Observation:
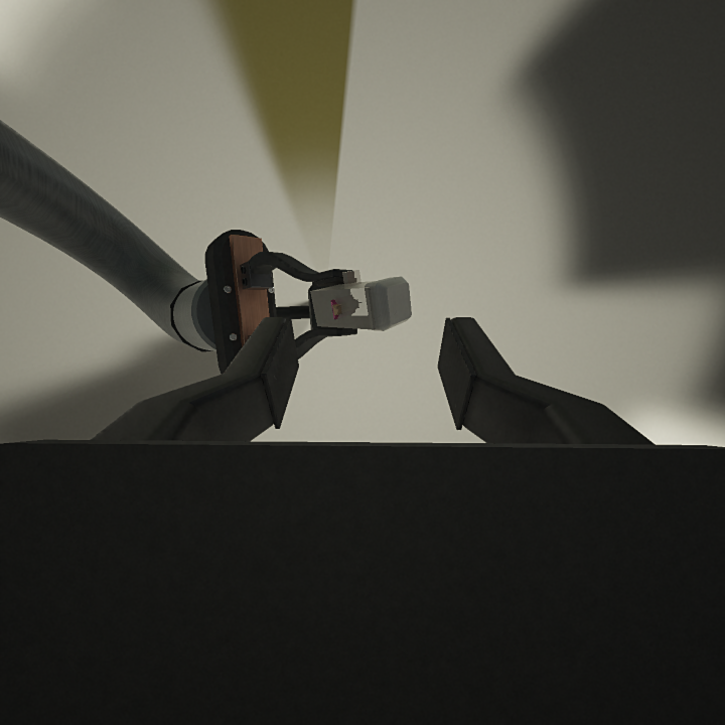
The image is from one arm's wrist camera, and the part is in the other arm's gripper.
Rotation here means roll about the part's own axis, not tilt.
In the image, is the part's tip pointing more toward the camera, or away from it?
toward
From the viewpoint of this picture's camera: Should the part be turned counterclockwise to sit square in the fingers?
no
